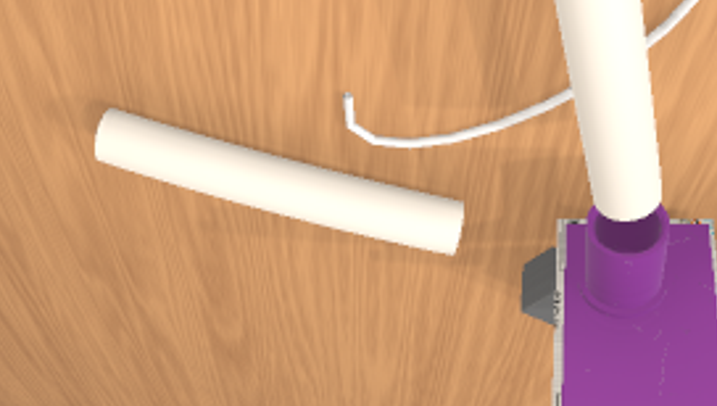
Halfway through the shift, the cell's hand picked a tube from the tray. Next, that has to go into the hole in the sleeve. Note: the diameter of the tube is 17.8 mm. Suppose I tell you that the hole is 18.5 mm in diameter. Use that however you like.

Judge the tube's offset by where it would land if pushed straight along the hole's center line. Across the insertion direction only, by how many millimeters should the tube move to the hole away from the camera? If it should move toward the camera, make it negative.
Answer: +3 mm

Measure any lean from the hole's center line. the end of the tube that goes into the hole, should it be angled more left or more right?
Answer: left

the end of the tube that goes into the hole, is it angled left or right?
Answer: right

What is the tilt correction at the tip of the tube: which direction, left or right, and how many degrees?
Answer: Left, 8.5°

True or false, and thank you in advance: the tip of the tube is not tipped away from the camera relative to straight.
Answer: True

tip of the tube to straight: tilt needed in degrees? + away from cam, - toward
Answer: +2.6°
